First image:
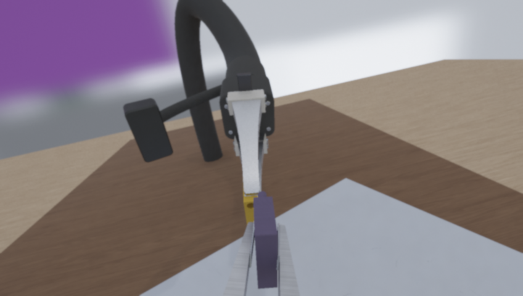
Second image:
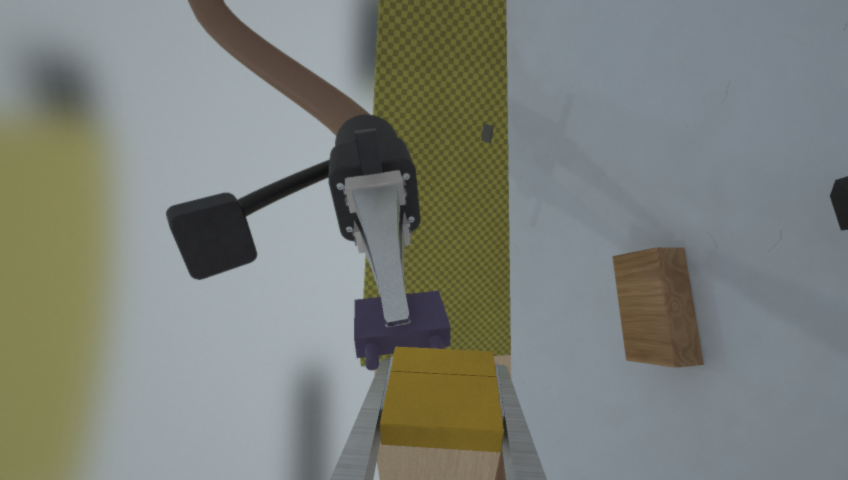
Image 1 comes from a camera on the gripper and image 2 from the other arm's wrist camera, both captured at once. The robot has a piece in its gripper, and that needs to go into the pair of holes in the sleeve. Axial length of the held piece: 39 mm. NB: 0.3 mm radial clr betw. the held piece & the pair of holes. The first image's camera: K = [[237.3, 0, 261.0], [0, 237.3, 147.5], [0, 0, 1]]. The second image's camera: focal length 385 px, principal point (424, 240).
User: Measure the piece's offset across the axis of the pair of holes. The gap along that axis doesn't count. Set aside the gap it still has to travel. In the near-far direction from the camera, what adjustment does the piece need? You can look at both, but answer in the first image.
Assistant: Move it farther from the camera.
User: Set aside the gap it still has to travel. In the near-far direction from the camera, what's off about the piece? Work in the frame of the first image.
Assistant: It's too near the camera.
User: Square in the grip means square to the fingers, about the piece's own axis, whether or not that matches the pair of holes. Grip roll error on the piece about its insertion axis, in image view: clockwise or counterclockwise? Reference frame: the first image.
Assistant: counterclockwise
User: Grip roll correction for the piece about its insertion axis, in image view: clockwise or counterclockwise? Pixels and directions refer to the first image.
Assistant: clockwise
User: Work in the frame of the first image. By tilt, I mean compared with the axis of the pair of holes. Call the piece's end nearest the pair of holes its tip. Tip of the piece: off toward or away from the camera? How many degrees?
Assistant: Away, 12°
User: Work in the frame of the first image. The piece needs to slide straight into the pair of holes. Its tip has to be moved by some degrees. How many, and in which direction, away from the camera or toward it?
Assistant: 12 degrees, toward the camera.
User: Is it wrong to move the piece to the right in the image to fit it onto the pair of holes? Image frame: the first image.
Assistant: Yes
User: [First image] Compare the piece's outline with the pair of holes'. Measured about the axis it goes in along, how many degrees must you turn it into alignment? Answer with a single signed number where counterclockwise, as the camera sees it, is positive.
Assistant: +2 degrees
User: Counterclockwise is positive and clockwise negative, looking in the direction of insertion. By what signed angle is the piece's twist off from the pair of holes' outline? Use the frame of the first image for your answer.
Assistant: -2°
